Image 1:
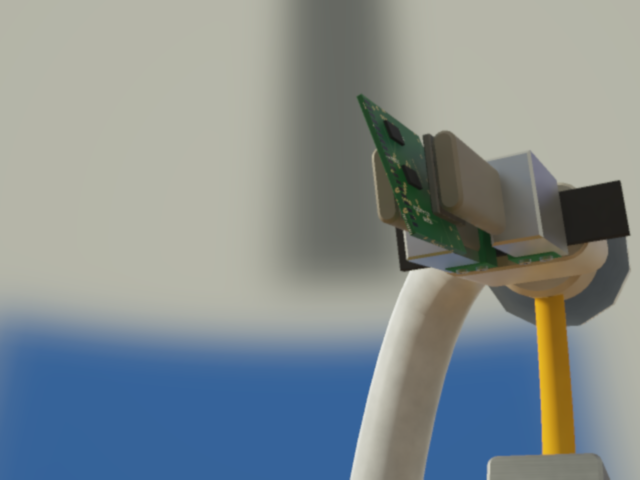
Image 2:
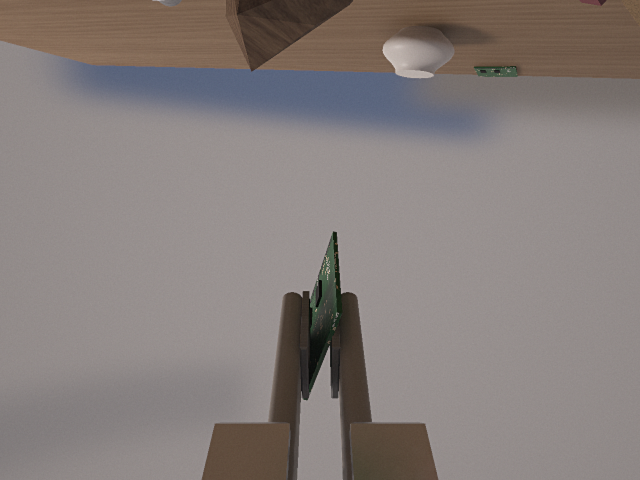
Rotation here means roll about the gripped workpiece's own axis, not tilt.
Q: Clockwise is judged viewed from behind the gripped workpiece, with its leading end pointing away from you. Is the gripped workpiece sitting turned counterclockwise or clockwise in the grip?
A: clockwise

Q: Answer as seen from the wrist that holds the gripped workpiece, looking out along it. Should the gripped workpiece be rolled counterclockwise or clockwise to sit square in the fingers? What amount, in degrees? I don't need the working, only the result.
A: 15 degrees counterclockwise

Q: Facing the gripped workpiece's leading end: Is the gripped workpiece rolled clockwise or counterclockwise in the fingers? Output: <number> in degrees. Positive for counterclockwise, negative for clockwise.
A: 15

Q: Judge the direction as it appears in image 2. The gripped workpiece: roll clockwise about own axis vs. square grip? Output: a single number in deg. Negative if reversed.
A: 15
